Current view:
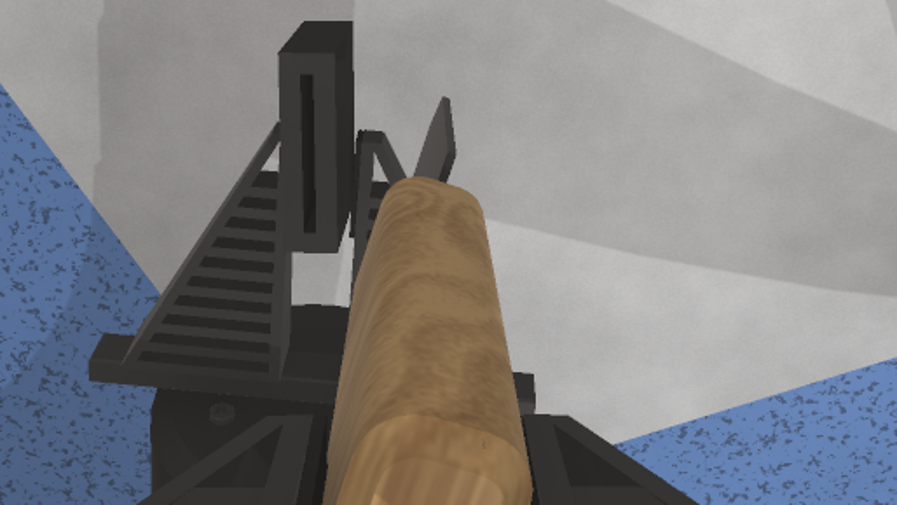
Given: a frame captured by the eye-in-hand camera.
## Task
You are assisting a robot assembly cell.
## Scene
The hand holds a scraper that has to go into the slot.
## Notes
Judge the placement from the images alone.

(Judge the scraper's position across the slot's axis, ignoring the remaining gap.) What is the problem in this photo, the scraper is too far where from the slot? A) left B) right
B

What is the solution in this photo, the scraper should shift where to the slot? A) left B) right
A

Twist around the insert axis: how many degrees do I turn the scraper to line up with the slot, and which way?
17.7°, counterclockwise

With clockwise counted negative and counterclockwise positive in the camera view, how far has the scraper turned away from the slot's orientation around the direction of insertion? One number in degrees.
-17.7°

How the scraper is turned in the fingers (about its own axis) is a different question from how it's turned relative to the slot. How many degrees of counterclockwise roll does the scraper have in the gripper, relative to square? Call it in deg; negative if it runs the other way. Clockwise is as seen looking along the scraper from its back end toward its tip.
-17.7

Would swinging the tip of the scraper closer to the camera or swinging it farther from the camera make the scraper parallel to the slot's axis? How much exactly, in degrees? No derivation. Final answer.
3.8 degrees closer
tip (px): (419,162)
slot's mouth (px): (308,155)
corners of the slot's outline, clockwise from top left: (300,74), (313,74), (316,233), (303,233)
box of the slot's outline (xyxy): [300, 74, 316, 233]
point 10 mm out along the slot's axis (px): (298,175)
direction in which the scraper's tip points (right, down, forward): [-0.02, -0.16, 0.99]
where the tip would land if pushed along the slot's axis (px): (420,156)
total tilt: 4.1 degrees
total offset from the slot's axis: 18.7 mm
